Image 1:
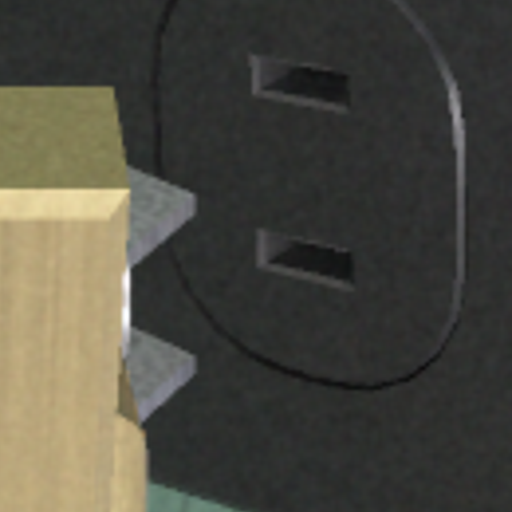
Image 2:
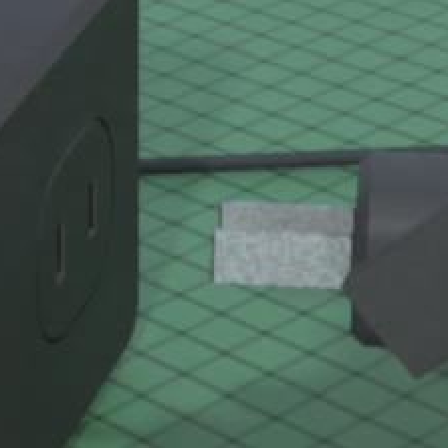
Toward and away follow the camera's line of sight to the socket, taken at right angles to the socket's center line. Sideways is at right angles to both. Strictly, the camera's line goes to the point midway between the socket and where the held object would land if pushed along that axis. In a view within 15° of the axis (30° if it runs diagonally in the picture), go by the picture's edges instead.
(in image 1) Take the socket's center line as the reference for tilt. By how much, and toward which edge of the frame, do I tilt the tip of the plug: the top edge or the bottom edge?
9° toward the bottom edge
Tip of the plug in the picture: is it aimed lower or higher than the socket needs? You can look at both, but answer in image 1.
higher
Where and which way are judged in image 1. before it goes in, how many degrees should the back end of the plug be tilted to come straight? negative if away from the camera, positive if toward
+6°
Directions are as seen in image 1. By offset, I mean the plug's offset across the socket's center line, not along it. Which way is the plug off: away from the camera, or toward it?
toward
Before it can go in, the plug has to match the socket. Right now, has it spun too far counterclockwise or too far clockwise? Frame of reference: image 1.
clockwise
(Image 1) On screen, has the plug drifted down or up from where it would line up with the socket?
Down
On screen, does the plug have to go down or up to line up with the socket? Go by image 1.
Up
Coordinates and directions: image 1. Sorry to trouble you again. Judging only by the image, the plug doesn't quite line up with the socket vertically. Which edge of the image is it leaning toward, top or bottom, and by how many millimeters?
Bottom, 1 mm
